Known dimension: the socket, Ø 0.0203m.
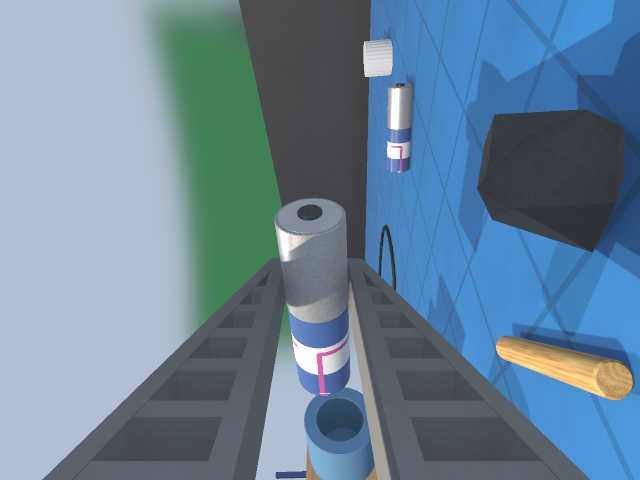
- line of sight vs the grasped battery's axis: 36°
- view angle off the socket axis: 31°

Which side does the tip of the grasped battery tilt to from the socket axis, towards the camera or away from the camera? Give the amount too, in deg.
0°
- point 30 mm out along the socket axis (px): (336, 375)
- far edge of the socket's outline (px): (337, 397)
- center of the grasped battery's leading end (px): (324, 373)

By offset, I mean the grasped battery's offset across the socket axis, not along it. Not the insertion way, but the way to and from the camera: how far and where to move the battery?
8.0 mm farther from the camera
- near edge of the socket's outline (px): (342, 441)
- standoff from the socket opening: 42.8 mm
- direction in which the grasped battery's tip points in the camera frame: [0.07, 0.81, 0.58]
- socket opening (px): (339, 418)
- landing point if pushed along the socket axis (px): (331, 437)
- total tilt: 1°
